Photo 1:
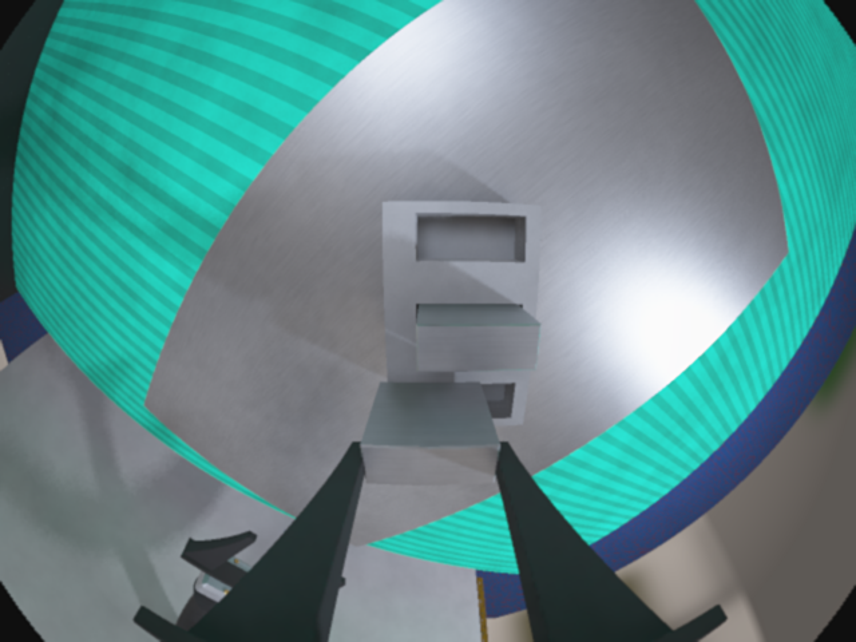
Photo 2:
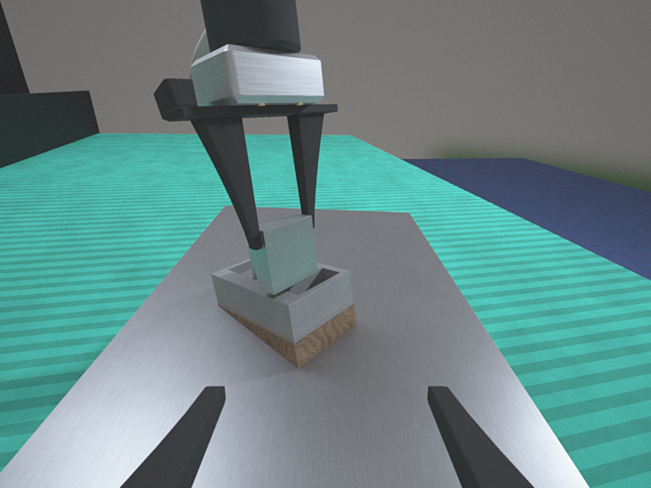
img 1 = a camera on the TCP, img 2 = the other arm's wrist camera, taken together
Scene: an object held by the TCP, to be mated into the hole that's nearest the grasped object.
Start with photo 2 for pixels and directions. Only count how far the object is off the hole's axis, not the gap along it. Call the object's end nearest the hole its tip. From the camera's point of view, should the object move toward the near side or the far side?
Toward the far side.
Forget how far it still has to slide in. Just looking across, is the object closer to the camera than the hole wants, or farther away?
closer
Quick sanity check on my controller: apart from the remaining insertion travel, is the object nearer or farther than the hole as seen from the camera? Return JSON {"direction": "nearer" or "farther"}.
{"direction": "nearer"}
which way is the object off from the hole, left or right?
left
